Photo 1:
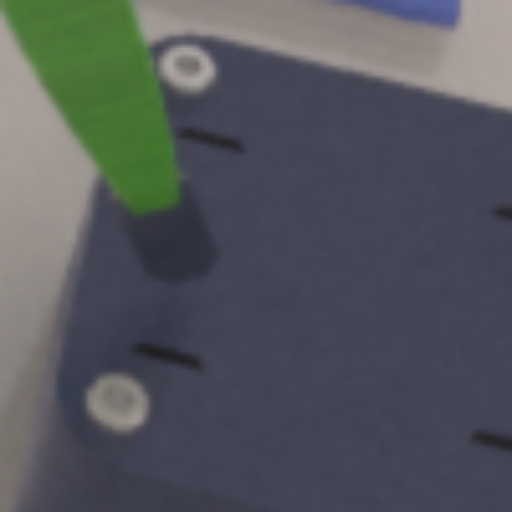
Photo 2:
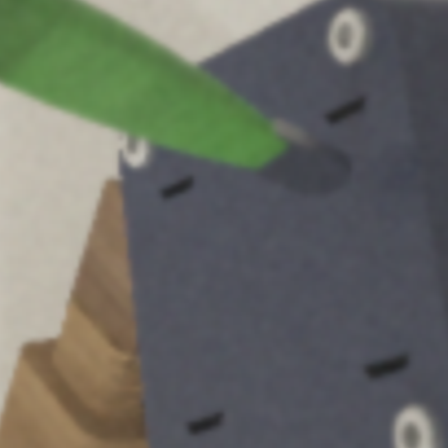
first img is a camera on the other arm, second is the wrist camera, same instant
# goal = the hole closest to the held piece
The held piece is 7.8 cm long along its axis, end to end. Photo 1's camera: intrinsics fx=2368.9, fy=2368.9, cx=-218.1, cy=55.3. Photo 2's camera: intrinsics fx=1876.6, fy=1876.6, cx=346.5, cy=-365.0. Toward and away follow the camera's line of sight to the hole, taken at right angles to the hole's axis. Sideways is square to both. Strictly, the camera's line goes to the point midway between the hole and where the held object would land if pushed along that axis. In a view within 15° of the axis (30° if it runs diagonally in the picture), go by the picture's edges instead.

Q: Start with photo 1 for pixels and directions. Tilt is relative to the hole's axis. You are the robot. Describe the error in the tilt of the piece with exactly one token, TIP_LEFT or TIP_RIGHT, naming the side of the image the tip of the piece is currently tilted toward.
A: TIP_RIGHT
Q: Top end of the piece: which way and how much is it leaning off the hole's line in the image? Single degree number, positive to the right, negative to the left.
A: -21°
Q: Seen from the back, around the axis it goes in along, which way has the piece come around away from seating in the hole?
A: Counterclockwise
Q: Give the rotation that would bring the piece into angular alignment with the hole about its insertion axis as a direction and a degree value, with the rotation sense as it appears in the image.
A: clockwise 20 deg
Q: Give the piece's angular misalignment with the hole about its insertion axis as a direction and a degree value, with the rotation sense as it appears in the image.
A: anticlockwise 20 deg
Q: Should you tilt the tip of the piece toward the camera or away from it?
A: toward
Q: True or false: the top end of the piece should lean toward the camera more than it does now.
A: False
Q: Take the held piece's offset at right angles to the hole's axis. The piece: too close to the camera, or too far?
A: Too far
